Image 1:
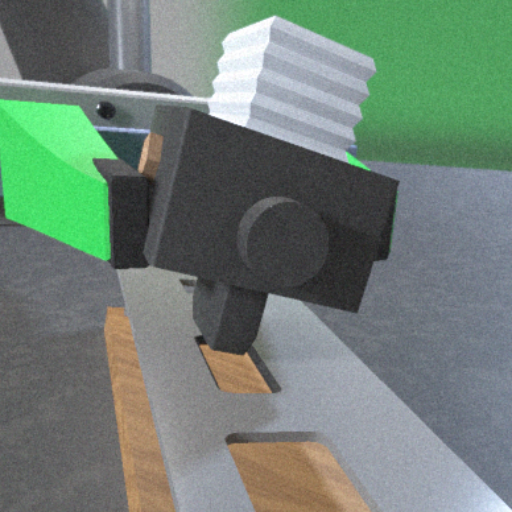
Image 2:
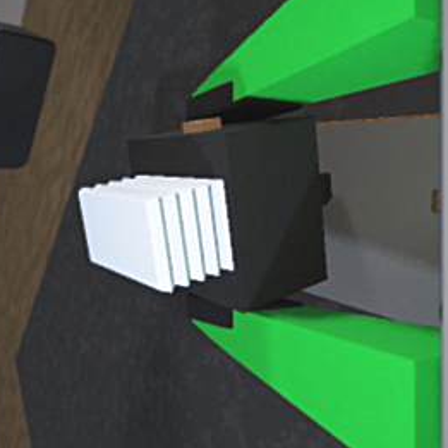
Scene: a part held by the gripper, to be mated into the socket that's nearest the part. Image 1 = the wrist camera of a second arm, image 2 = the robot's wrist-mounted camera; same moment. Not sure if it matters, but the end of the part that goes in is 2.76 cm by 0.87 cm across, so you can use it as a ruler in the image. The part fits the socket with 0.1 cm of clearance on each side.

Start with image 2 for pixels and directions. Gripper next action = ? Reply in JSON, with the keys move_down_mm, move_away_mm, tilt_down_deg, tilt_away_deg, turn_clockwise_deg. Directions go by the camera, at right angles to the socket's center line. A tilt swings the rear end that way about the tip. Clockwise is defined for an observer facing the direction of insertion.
{"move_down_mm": 1.1, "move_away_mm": 10.1, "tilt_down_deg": -9, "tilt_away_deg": 1, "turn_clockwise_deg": 0}
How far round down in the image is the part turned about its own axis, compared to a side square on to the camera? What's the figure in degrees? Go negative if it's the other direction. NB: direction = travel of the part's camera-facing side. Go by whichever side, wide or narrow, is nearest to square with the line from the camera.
14
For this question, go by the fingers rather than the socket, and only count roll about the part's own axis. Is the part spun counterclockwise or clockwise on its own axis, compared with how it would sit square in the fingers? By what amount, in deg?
clockwise, 7 degrees
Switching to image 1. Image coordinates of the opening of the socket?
(235, 361)
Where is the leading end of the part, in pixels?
(216, 335)
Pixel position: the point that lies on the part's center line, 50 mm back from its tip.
(278, 107)
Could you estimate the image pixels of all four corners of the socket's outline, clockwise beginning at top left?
(197, 336), (243, 338), (278, 391), (223, 390)
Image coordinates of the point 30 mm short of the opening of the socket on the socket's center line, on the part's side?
(253, 220)
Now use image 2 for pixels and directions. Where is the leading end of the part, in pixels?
(300, 183)
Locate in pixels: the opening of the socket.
(281, 188)
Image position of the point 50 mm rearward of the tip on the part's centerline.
(157, 223)
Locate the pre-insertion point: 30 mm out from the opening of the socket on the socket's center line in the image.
(202, 194)
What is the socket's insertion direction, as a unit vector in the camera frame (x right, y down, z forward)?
[0.89, -0.09, 0.45]
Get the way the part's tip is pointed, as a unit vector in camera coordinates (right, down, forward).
[0.86, -0.24, 0.46]
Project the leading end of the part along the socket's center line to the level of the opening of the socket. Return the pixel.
(305, 183)
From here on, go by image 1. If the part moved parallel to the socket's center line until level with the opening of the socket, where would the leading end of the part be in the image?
(215, 344)
